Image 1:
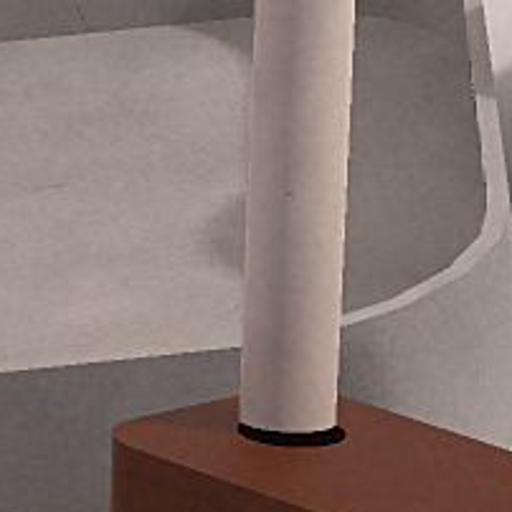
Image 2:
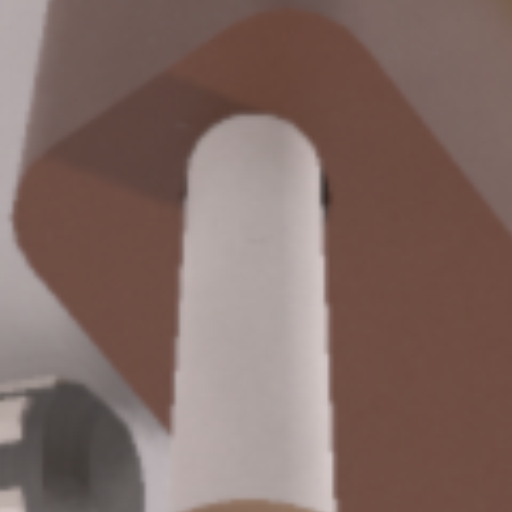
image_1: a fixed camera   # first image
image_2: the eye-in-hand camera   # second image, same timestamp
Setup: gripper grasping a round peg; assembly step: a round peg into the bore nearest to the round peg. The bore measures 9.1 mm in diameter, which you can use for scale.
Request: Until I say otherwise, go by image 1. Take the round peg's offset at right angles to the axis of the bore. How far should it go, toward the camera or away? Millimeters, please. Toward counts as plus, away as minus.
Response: +1.7 mm
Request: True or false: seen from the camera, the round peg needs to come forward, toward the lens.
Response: True
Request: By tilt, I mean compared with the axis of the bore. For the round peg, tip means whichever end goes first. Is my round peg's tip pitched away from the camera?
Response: No.
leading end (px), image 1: [287, 421]
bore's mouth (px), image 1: [291, 431]
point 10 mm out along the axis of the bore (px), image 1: [297, 315]
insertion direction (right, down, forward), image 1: [-0.09, 0.94, 0.34]
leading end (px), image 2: [253, 175]
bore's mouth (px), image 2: [255, 198]
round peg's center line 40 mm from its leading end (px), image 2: [251, 474]
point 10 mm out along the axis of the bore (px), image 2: [255, 272]
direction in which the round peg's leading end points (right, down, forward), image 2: [-0.03, -0.26, 0.96]
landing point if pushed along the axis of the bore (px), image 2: [254, 173]
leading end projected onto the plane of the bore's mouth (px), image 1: [287, 425]
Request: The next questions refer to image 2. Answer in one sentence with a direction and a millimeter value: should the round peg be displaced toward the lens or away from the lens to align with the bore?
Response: It should be displaced 1.7 mm away from the lens.
